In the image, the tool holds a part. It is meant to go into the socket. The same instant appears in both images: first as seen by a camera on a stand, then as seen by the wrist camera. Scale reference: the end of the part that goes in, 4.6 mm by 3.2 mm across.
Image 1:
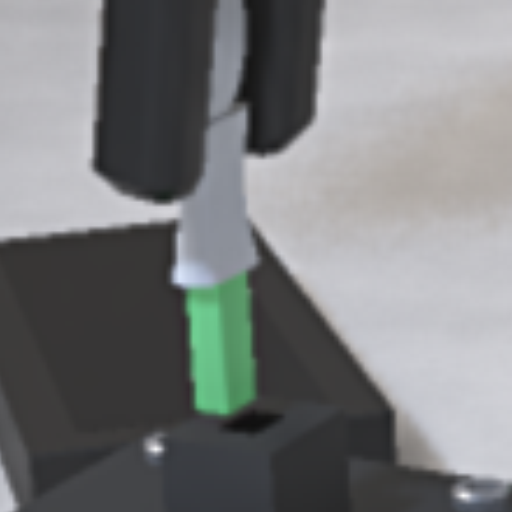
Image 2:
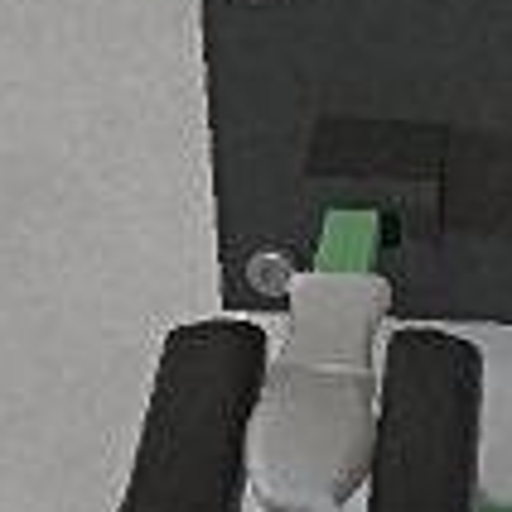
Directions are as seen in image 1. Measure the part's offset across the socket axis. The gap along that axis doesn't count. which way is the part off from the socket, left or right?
left

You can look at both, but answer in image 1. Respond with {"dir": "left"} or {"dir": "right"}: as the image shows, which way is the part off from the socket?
{"dir": "left"}
